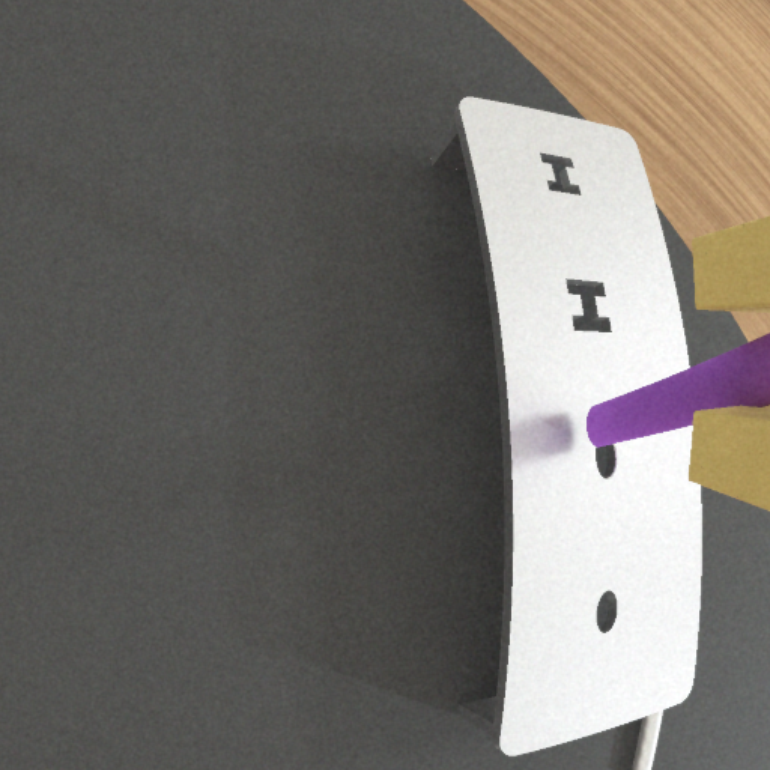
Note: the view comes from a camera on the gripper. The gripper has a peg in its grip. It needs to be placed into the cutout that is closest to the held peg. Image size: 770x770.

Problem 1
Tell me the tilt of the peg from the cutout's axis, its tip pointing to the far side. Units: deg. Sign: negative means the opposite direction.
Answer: +15
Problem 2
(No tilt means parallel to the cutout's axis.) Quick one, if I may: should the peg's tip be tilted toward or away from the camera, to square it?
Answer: Toward
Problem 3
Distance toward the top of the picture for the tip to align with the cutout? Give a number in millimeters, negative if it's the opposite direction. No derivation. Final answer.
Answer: -7
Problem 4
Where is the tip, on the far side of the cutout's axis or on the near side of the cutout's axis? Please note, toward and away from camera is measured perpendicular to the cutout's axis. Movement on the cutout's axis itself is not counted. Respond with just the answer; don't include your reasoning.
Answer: near side
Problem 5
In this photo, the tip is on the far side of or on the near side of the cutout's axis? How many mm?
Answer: near side, 5 mm
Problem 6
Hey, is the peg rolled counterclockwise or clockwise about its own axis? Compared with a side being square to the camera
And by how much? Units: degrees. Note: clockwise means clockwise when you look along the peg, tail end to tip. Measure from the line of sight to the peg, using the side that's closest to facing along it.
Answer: clockwise, 10°
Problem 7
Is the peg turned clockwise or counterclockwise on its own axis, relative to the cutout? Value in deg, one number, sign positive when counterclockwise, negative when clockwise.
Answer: 0
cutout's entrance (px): [606, 456]
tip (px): [597, 425]
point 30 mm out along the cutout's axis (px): [705, 436]
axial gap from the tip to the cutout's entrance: 4 mm
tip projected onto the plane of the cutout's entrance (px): [586, 428]
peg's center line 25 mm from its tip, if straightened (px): [679, 403]
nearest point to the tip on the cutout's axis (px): [617, 454]
